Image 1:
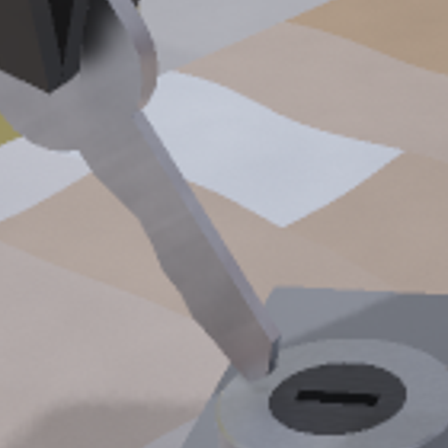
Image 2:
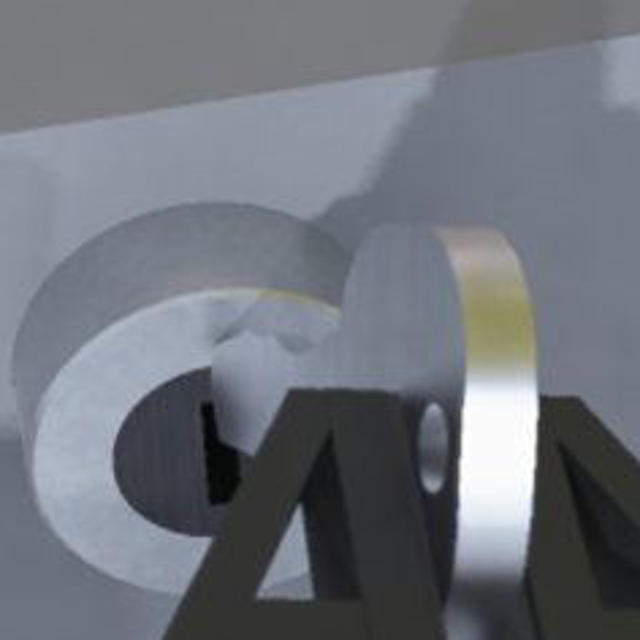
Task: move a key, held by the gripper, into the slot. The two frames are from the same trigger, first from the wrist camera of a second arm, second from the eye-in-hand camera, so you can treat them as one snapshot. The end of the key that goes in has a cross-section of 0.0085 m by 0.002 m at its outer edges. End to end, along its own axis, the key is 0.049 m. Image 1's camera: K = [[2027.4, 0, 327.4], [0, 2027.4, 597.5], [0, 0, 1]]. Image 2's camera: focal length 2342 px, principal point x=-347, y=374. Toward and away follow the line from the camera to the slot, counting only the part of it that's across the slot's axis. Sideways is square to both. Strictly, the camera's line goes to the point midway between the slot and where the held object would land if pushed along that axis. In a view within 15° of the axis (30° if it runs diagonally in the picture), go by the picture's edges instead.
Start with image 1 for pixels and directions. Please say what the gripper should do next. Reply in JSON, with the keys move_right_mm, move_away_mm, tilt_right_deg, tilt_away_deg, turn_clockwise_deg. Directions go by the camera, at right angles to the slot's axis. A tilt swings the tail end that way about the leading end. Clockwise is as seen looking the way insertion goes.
{"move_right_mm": 7.5, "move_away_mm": -3.1, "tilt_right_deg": 25, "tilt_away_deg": -18, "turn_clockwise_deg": -12}
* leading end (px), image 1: x=263, y=375
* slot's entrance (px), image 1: x=337, y=398
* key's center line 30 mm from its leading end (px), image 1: x=106, y=126
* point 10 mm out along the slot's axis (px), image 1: x=329, y=313
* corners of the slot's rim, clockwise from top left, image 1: x=300, y=389, x=380, y=395, x=375, y=406, x=294, y=401
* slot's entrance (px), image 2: x=221, y=452
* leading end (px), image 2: x=227, y=369
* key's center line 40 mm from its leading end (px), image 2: x=427, y=436
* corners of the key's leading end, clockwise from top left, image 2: x=212, y=349, x=243, y=350, x=242, y=389, x=210, y=389
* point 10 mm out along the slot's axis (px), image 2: x=247, y=547
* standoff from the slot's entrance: 1.8 mm
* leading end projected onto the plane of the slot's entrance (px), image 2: x=222, y=353
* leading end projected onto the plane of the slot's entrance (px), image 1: x=264, y=390
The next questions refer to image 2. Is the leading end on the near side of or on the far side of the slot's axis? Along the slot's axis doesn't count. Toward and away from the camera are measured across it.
near side
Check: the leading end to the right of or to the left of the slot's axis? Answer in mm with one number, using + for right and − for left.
1.8
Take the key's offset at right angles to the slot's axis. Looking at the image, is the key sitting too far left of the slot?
No
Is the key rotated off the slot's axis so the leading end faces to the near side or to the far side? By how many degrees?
far side, 29 degrees
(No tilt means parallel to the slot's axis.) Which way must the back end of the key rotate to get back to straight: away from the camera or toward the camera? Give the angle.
Away from the camera, 29°
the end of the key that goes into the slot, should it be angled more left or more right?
right
